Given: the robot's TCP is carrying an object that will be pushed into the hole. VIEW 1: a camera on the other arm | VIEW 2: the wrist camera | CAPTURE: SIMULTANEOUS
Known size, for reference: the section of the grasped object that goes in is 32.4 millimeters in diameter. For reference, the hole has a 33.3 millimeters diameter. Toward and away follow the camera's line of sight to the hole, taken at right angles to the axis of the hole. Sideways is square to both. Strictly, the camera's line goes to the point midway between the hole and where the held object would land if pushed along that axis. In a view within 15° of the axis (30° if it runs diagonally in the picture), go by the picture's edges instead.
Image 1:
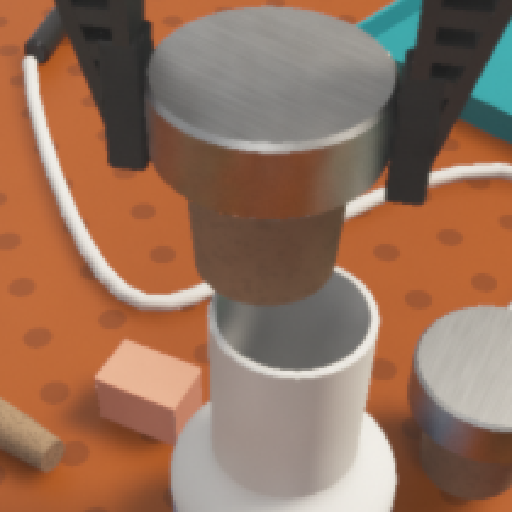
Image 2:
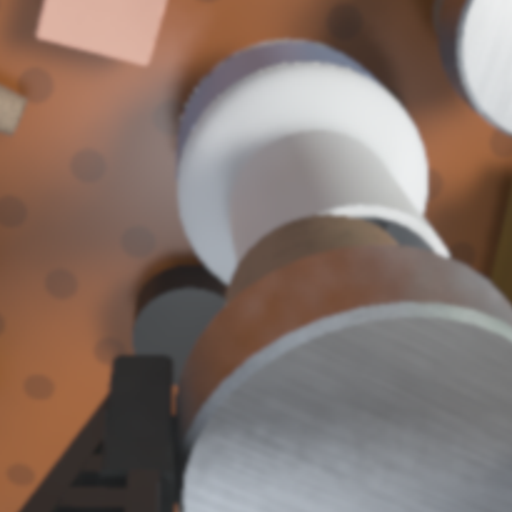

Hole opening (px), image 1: (293, 313)
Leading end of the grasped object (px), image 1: (265, 256)
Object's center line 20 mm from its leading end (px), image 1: (267, 178)
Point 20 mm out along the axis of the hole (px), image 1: (298, 240)
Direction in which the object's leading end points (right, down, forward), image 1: [-0.01, 0.63, 0.78]
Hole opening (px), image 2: (353, 307)
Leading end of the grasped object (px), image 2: (322, 304)
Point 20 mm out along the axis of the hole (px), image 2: (379, 372)
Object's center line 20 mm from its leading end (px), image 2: (346, 375)
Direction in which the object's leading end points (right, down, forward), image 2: [0.00, -0.38, 0.92]
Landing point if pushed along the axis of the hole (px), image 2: (312, 276)
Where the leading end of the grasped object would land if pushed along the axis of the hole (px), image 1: (263, 289)
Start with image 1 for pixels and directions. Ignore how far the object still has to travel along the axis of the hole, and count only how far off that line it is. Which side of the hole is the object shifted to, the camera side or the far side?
The far side, 7 mm.
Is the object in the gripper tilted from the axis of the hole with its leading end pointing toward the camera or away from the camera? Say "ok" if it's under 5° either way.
ok
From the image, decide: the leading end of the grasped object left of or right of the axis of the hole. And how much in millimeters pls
7 mm left
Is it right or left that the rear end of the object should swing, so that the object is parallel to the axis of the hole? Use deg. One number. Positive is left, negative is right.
0
